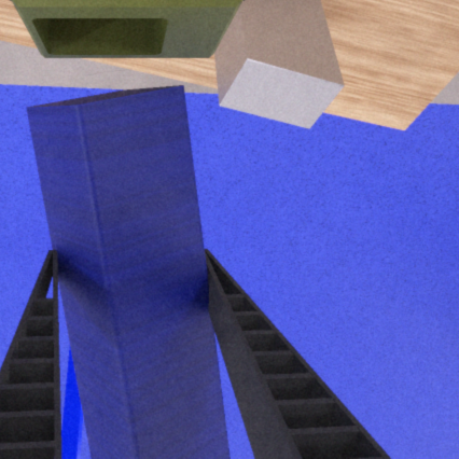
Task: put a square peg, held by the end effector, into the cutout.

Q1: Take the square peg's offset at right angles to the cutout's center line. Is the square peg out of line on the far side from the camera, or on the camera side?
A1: On the far side from the camera, 2.4 mm.
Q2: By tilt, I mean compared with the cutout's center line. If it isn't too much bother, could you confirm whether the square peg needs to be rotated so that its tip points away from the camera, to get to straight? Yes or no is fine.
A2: Yes
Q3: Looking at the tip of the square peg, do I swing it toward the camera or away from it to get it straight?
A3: Away
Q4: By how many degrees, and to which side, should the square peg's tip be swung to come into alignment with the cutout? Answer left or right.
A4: 9 degrees, right
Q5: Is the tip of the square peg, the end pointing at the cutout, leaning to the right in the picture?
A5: No
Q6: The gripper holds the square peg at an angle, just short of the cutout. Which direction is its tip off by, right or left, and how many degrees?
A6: Left, 9 degrees
